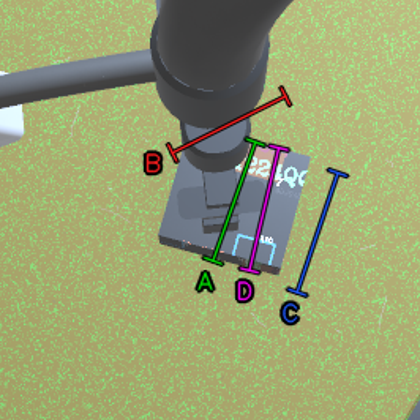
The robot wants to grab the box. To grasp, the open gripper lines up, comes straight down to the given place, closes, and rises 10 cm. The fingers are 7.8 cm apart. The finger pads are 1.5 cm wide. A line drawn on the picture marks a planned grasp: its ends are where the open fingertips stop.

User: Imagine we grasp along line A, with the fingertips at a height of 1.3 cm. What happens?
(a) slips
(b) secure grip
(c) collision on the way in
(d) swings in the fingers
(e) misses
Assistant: b
